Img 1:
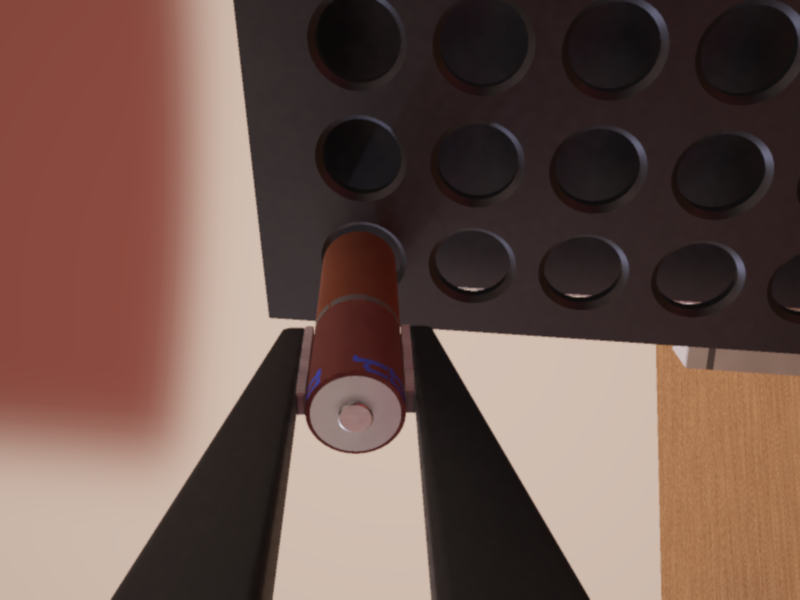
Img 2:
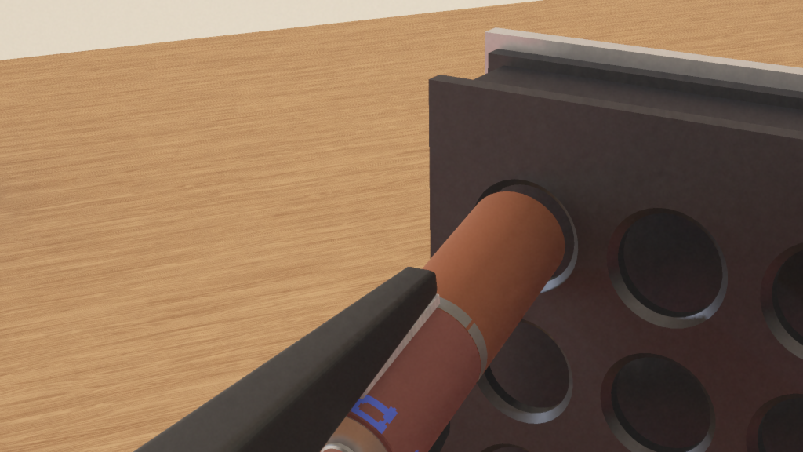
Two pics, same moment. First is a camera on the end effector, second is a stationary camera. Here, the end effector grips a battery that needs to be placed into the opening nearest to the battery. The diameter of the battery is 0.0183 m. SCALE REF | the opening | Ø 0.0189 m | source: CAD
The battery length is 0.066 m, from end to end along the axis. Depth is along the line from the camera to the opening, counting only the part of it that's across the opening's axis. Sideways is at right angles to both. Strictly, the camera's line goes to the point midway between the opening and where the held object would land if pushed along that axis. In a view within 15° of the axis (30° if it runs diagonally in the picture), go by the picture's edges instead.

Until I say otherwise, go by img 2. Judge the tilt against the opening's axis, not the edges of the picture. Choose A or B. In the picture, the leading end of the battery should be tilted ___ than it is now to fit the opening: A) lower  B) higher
A

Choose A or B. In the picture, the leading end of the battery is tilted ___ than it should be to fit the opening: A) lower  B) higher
B

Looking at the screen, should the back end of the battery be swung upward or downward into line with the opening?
upward

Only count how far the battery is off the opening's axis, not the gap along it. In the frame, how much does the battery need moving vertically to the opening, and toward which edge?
1 mm, toward the bottom edge

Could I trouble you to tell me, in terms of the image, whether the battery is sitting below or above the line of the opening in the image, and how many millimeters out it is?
Above, 1 mm

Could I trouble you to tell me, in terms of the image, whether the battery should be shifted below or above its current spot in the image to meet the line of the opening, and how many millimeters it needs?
Below, 1 mm
